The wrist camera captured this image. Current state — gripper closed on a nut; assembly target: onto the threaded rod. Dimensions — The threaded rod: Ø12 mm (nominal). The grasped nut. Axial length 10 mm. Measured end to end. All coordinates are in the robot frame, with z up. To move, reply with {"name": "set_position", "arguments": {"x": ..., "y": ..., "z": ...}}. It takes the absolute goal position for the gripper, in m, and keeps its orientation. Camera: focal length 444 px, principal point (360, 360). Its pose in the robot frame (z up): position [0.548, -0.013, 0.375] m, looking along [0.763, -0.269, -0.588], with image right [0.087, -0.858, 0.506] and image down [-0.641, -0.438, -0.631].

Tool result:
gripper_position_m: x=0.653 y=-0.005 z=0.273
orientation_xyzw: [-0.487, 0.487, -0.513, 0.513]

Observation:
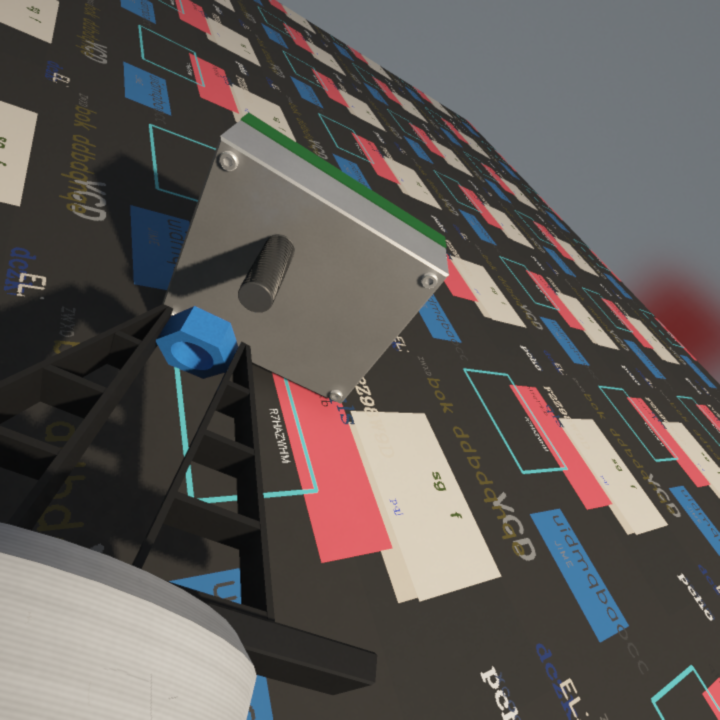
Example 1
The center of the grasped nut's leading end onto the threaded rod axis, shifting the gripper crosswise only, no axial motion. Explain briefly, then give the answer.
Now at x=0.653 y=-0.005 z=0.273
Move by x=0.000 y=-0.009 z=0.010
x: 0.653 + 0.000 = 0.653
y: -0.005 - 0.009 = -0.014
z: 0.273 + 0.010 = 0.283
So: {"name": "set_position", "arguments": {"x": 0.653, "y": -0.014, "z": 0.283}}
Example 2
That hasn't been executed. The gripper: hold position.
{"name": "set_position", "arguments": {"x": 0.653, "y": -0.005, "z": 0.273}}
